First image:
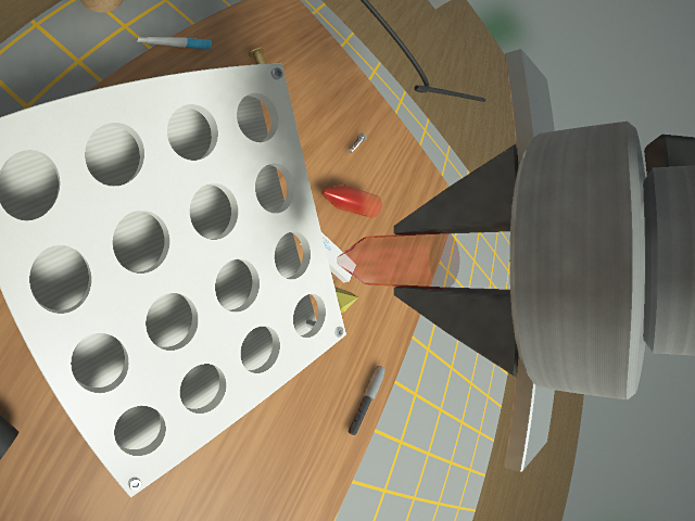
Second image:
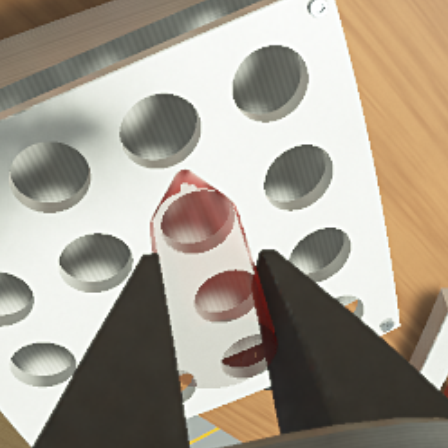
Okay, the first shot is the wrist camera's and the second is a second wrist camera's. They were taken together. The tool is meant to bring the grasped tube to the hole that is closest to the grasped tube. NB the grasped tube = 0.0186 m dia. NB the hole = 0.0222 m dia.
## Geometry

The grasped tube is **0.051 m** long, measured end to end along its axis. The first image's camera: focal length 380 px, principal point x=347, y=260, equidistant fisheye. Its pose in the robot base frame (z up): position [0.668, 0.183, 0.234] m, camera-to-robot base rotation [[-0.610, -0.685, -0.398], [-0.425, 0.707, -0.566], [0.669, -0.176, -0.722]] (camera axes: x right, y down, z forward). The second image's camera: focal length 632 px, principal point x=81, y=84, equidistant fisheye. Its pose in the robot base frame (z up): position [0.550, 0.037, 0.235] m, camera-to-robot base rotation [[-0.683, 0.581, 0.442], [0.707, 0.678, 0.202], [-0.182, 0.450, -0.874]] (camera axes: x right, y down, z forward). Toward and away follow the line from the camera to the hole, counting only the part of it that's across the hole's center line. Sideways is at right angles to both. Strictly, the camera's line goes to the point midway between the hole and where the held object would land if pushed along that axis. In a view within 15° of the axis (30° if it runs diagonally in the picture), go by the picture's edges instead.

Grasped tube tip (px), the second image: x=184, y=177
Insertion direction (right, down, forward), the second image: [-0.07, -0.36, 0.93]
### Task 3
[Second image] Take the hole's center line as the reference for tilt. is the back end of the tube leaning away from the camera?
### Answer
yes
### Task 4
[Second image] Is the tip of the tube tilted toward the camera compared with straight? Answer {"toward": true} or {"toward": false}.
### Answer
{"toward": true}
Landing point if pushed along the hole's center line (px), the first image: x=296, y=255
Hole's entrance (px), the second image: x=161, y=132
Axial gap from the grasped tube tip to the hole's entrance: 28 mm
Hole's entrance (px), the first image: x=293, y=255
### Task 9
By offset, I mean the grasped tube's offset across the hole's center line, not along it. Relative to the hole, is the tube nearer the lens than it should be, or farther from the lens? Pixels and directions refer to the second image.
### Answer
Nearer
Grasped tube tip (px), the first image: x=340, y=260
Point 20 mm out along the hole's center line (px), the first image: x=324, y=258
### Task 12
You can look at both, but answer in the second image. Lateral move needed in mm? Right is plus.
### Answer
-1 mm
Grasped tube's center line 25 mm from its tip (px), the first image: x=386, y=260
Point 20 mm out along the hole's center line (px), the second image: x=176, y=168
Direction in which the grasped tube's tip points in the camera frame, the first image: [-0.68, 0.00, 0.73]
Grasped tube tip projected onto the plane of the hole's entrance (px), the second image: x=161, y=126
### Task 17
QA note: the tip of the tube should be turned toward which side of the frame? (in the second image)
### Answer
Left
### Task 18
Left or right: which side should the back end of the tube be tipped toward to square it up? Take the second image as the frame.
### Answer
Right
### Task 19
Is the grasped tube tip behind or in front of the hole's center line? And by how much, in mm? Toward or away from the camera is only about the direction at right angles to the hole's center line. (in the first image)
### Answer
2 mm behind
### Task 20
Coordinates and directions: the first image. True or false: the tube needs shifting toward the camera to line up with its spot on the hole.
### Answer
True
